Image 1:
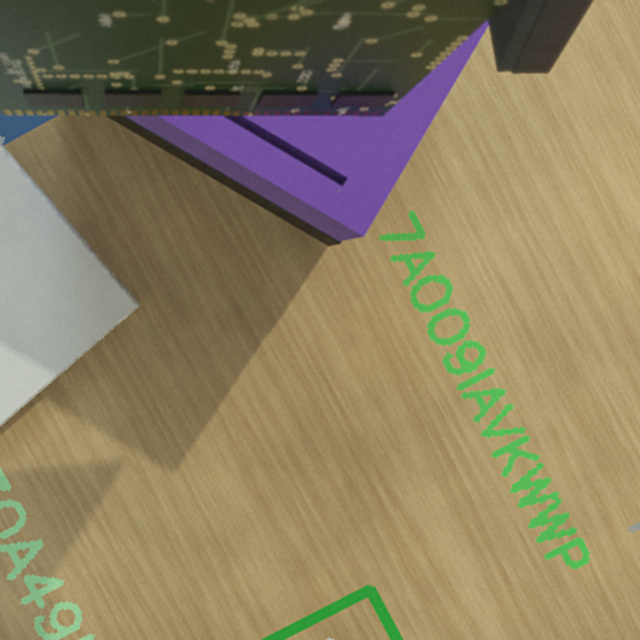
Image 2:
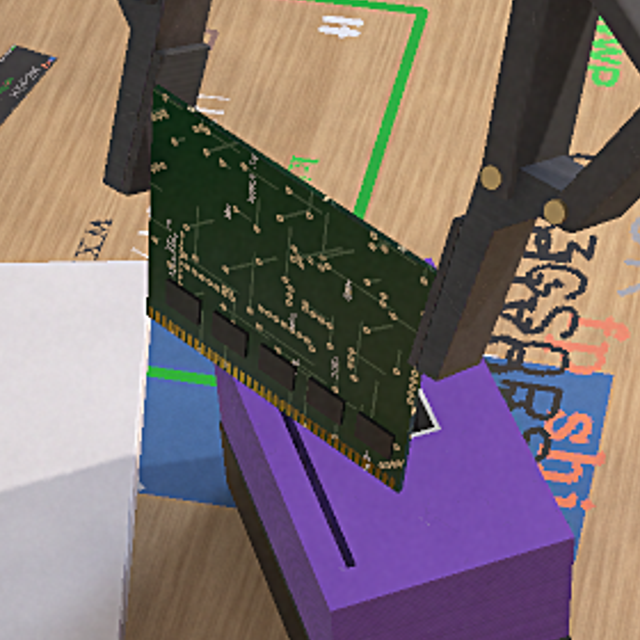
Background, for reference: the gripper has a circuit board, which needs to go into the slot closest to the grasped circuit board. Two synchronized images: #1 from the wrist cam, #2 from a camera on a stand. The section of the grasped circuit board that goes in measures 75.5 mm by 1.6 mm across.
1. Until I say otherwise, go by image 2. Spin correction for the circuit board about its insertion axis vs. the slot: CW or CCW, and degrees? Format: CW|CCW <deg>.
CW 31

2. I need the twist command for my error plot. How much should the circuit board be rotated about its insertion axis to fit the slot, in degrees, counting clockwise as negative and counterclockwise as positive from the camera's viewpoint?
-31°

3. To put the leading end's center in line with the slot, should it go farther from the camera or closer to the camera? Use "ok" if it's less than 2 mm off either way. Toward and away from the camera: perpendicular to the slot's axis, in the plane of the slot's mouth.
Farther

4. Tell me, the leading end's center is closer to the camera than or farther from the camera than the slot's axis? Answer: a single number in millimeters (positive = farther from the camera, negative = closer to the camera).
-5.3

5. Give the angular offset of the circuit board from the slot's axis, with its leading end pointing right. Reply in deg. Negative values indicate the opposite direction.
-7

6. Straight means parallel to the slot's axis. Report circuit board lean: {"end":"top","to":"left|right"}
{"end":"top","to":"right"}
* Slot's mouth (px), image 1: x=199, y=96
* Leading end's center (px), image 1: x=196, y=112
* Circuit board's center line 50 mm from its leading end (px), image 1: x=218, y=14
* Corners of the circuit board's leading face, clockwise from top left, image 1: x=10, y=107, x=374, y=108, x=375, y=116, x=10, y=115
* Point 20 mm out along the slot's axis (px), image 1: x=196, y=76
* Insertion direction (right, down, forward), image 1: [0.01, -0.07, 1.00]
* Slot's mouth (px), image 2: x=299, y=445
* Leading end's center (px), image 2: x=271, y=400
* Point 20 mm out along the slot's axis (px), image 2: x=294, y=389
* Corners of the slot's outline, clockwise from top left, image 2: x=247, y=337, x=256, y=334, x=355, y=562, x=345, y=565
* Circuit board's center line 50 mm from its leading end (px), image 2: x=286, y=245
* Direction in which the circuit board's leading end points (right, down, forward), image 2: [-0.12, 0.63, 0.77]
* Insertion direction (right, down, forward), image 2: [0.01, 0.63, 0.78]
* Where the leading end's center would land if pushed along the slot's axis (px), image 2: x=277, y=464
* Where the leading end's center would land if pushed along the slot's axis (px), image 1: x=199, y=130
